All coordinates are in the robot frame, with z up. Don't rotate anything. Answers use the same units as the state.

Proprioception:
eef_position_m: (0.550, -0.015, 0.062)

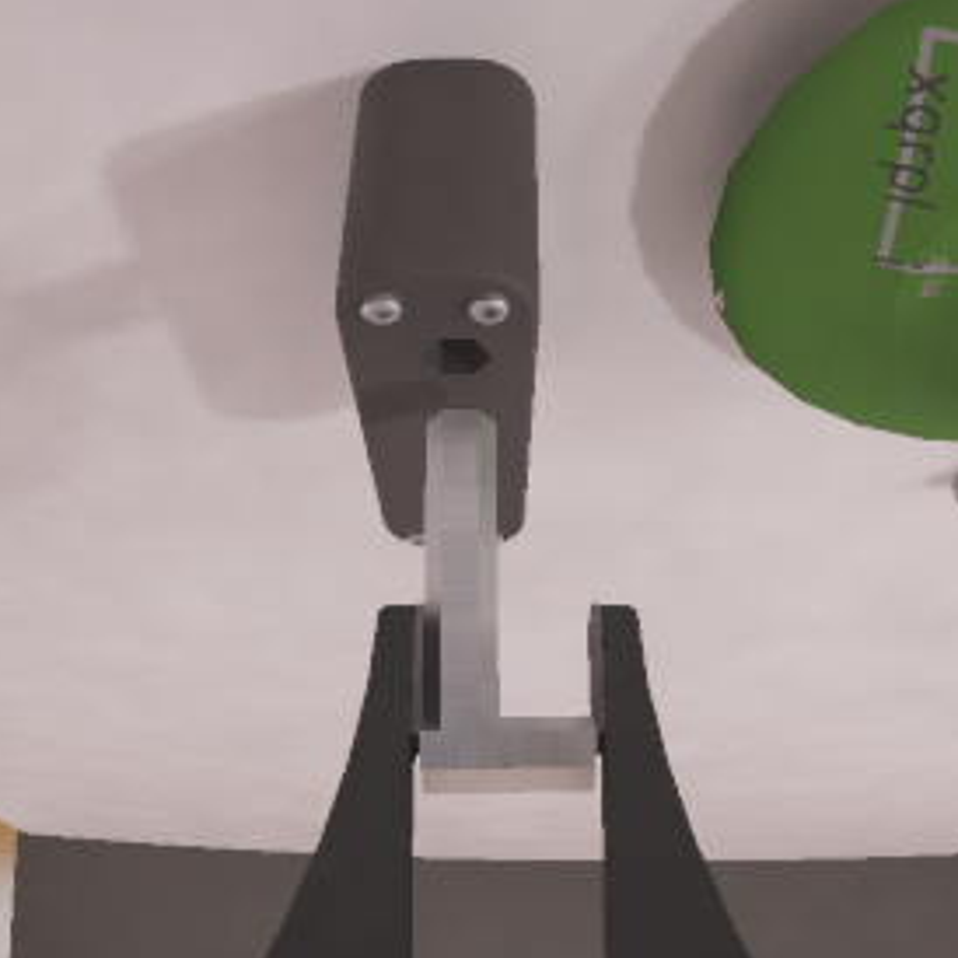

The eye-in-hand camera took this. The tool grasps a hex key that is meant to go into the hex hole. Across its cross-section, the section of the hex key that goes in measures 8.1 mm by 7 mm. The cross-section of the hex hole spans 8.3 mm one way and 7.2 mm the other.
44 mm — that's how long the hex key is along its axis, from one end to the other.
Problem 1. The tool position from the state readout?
(0.550, -0.015, 0.062)

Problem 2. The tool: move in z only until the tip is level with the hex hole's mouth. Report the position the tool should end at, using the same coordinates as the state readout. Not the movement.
(0.550, -0.015, 0.057)
